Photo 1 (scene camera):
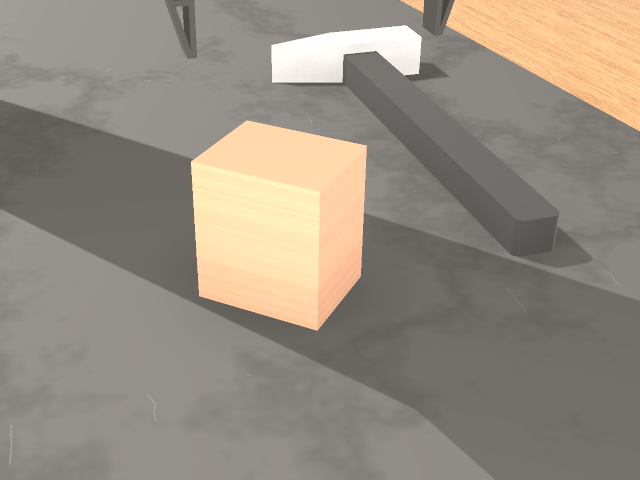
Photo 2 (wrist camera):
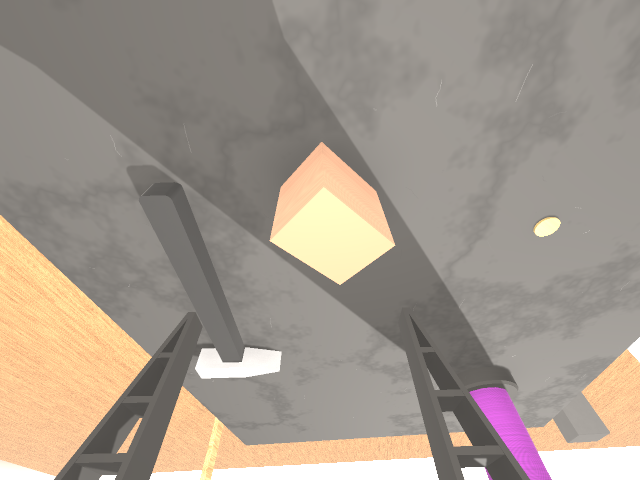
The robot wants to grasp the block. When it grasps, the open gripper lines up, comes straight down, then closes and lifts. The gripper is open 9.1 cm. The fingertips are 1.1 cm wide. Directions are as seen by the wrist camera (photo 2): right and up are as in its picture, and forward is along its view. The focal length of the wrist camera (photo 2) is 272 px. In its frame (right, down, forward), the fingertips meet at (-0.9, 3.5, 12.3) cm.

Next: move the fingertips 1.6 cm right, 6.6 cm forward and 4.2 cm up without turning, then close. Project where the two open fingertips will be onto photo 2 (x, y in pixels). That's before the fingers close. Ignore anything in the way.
(263, 231) and (394, 228)

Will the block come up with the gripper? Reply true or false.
false
